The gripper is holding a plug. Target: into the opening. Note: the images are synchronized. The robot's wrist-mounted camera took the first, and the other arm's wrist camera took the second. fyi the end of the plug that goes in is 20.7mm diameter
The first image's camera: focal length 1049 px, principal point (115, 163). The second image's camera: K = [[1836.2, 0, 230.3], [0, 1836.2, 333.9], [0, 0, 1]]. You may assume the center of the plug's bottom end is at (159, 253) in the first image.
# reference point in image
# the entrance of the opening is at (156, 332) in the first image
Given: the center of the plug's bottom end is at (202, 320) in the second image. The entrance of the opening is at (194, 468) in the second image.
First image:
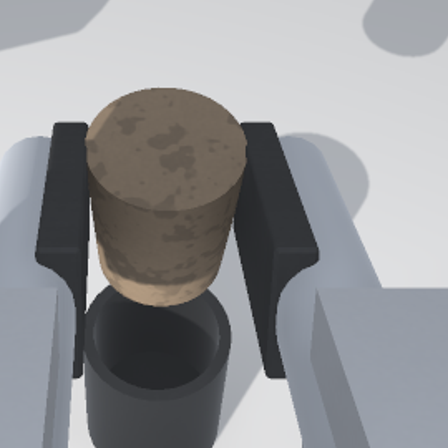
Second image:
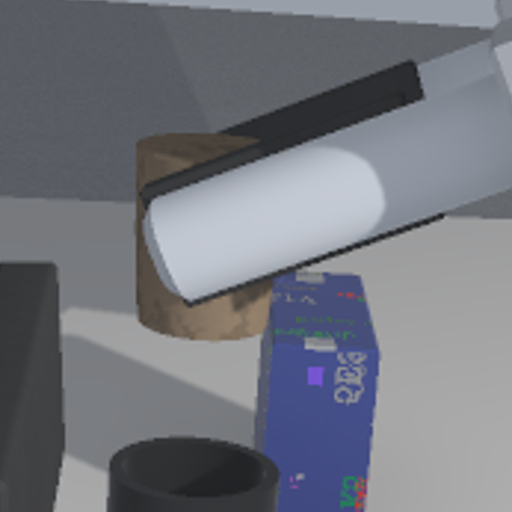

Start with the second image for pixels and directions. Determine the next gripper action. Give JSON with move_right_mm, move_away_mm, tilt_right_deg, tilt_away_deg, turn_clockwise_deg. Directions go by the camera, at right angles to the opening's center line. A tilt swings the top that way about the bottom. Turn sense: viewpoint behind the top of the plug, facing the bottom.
{"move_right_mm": 0.3, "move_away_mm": -0.1, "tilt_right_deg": 0, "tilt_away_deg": 0, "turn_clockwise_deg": 0}
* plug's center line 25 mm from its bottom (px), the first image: (166, 147)
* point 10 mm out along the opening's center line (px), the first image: (157, 301)
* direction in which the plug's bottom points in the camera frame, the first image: [0.00, 0.64, 0.77]
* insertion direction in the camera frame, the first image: [0.01, 0.64, 0.77]
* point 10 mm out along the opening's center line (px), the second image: (198, 405)
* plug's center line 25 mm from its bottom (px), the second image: (213, 151)
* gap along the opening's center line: 0.0231 m
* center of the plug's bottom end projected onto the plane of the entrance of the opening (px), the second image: (192, 468)
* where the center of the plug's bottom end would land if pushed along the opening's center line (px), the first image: (156, 331)
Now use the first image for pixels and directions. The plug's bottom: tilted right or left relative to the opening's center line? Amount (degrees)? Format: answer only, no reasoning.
0 deg
